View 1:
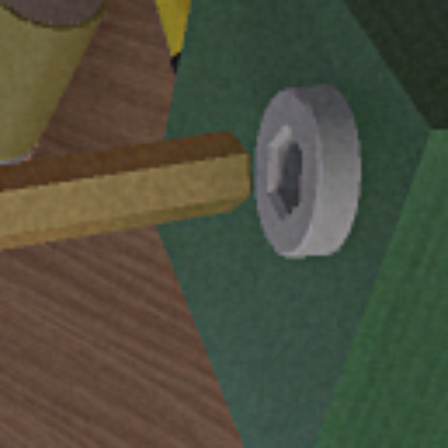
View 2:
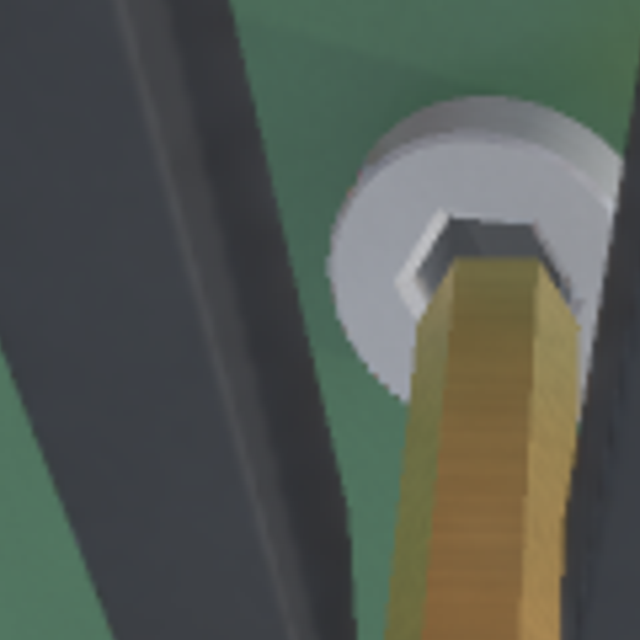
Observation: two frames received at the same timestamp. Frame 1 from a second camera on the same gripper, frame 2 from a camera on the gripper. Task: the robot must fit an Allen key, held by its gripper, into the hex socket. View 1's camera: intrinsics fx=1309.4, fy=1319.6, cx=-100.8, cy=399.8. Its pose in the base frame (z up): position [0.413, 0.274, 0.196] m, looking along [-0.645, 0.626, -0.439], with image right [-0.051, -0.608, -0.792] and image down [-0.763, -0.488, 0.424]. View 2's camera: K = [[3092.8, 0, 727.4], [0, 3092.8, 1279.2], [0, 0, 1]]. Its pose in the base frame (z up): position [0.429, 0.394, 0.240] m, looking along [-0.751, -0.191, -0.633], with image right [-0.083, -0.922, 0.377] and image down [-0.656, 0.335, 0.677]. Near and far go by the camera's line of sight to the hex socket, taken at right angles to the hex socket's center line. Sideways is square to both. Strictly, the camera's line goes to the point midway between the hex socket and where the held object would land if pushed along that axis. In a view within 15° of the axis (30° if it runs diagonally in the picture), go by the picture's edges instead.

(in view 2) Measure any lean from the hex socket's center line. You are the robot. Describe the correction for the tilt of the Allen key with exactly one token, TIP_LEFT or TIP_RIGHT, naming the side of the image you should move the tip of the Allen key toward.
TIP_RIGHT
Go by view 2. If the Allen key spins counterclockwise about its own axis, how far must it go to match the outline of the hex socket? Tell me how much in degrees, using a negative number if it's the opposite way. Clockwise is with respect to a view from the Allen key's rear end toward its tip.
0
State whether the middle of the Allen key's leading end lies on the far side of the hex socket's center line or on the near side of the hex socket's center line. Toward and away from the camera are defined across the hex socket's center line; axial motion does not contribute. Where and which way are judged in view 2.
Near side
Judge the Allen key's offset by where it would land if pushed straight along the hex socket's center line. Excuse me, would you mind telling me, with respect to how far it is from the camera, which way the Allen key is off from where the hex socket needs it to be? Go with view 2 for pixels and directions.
Too near the camera
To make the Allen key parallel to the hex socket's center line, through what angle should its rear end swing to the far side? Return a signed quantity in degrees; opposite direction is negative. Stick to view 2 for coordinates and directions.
+4
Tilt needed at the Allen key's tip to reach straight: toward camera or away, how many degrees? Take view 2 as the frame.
Toward, 4°
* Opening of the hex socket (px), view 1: (284, 173)
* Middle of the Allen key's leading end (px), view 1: (235, 170)
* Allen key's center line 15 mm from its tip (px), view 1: (112, 189)
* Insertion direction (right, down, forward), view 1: [0.99, -0.07, 0.10]
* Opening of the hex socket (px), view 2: (489, 294)
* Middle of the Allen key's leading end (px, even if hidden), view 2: (499, 319)
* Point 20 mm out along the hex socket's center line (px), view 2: (411, 478)
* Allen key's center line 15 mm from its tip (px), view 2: (489, 464)
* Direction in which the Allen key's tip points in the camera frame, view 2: [-0.02, -0.72, 0.70]
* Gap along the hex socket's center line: 6.9 mm
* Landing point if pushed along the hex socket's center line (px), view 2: (523, 259)
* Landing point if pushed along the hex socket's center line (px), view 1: (294, 167)
